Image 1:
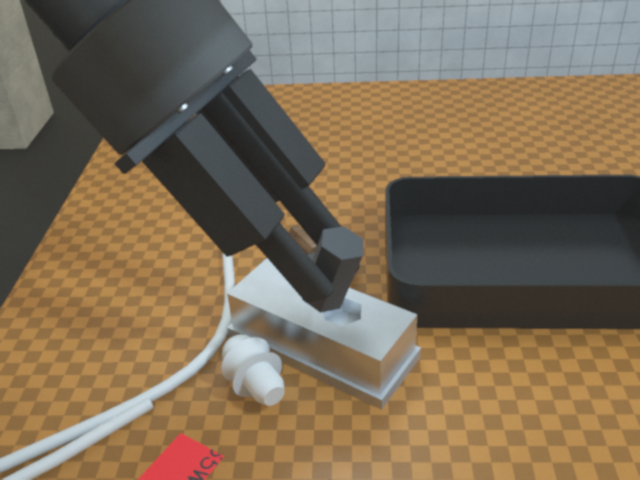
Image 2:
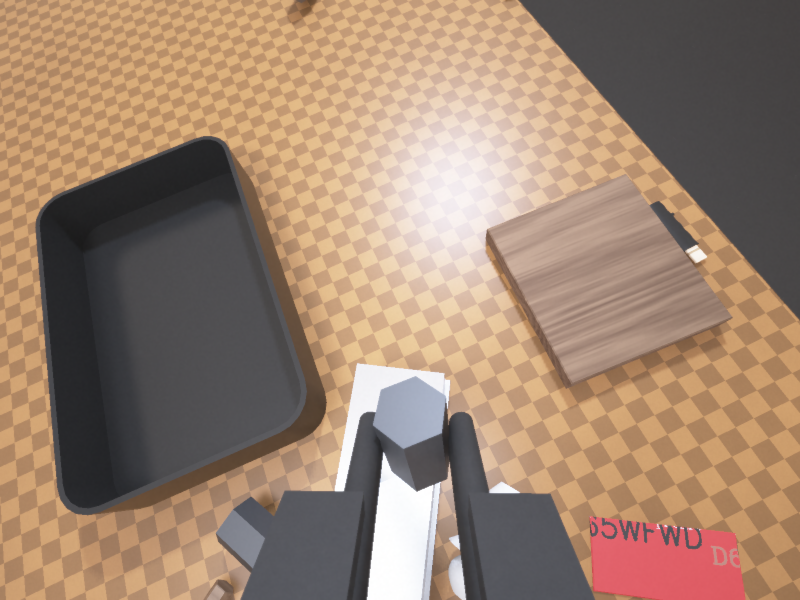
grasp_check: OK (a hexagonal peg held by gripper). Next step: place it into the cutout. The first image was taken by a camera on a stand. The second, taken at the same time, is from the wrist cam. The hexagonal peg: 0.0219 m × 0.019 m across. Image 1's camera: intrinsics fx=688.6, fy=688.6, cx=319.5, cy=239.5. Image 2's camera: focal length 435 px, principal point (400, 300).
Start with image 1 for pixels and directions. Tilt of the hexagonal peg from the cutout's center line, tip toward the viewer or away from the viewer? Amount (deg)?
8° away
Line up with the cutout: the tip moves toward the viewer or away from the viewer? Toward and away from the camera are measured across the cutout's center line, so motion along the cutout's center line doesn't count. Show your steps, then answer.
Tip at (321, 295), cutout at (342, 311)
Gap along the axis ≈ 22.4 mm
Pushed straight in, it lands at (323, 329)
Its miss has a component of 17.1 px toward the viewer
Scale that way ≈ 1.35 px/mm
Offset = 17.1 / 1.35 = 12.7 mm
Answer: Away
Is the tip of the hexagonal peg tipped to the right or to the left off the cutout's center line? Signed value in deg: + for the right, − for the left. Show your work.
Tip at (321, 295)
30 mm back along its center line: (338, 253)
If it were straight, that would be at (319, 246)
The difference has a component of 19.4 px to the right
At about 2.2 px/mm, that's 19.4 / 2.2 = 8.8 mm
Its rear end leans asin(8.8 / 30) = 17° that way, so its tip points to the left
Answer: -17
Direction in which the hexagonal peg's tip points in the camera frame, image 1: [-0.25, 0.70, 0.67]
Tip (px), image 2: (421, 459)
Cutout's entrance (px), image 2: (385, 452)
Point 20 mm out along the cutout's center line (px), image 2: (377, 450)
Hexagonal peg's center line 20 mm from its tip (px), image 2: (415, 435)
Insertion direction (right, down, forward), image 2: [0.11, 0.36, 0.92]
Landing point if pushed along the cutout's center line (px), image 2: (425, 460)
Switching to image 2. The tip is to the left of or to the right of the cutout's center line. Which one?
Right
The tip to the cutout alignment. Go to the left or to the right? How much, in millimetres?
15.7 mm left
